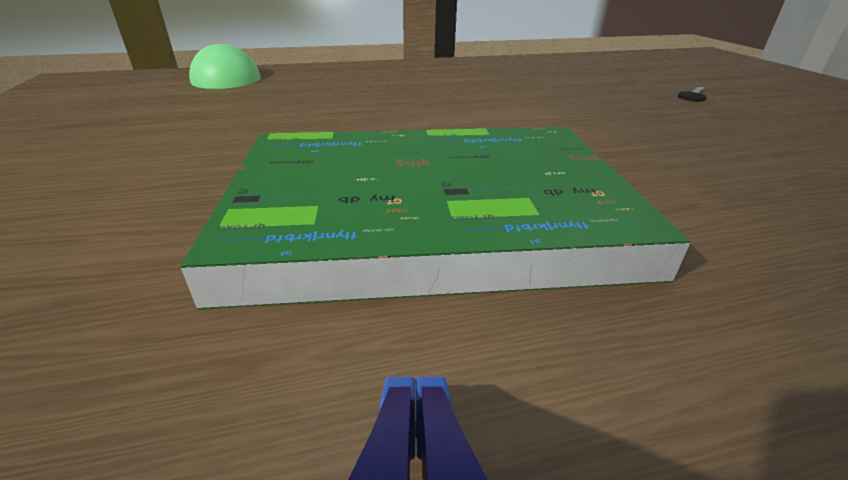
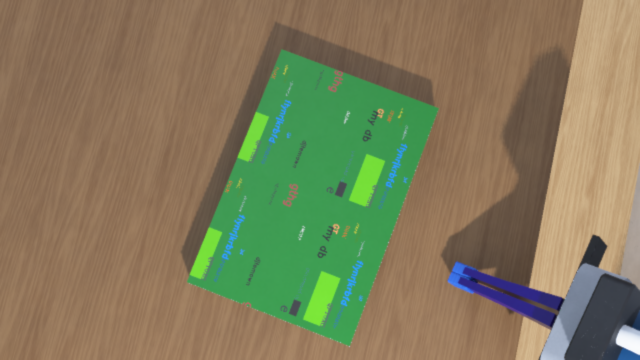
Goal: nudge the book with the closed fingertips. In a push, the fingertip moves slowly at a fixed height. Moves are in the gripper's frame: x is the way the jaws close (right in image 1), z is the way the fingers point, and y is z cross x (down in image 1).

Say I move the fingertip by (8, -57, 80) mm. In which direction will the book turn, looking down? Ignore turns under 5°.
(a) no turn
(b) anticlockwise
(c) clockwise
a

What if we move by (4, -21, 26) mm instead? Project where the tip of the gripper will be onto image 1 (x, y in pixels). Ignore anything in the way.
(426, 318)

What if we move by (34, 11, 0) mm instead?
(528, 439)

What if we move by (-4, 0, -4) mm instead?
(402, 408)
